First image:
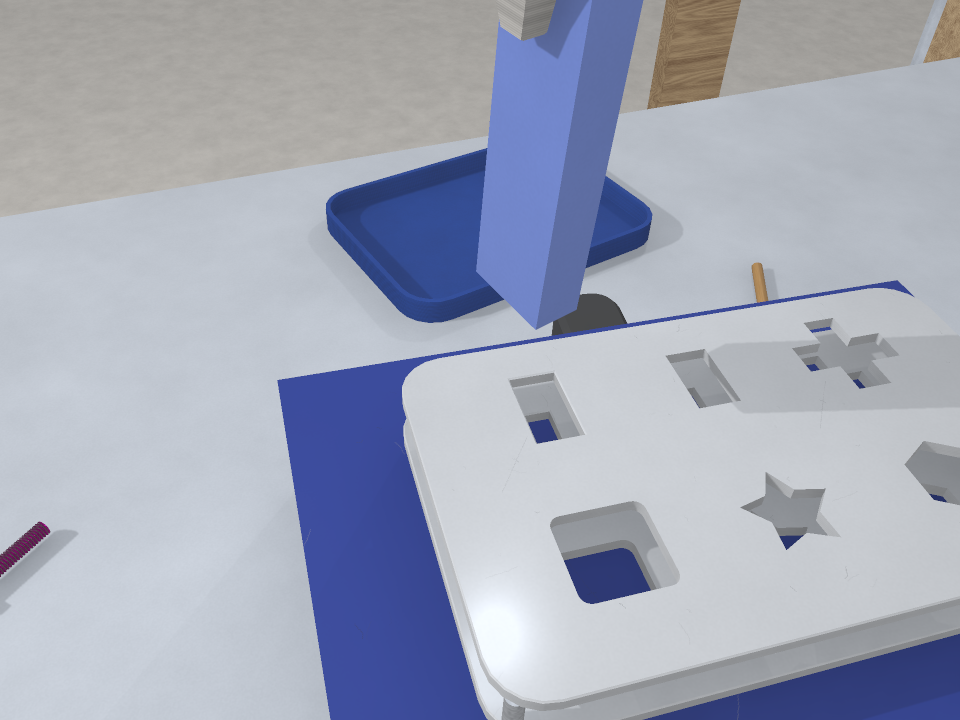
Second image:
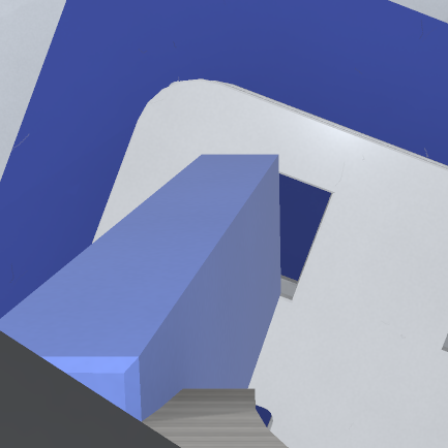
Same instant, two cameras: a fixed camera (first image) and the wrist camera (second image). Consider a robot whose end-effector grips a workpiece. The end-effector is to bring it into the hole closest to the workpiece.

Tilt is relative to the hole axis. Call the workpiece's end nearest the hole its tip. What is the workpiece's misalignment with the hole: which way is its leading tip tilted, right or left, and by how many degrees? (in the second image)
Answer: Right, 2 degrees
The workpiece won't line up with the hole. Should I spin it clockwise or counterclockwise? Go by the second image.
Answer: Spin it 21° clockwise.
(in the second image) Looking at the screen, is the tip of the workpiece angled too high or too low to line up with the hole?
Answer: Too high
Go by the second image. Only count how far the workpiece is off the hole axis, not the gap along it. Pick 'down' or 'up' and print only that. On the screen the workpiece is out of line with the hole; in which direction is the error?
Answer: up
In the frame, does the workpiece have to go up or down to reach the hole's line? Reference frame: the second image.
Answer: It has to go down in the frame.
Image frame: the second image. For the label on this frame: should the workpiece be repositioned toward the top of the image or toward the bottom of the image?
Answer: Bottom
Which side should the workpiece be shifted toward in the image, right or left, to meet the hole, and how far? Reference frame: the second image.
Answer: Right, 4.0 mm
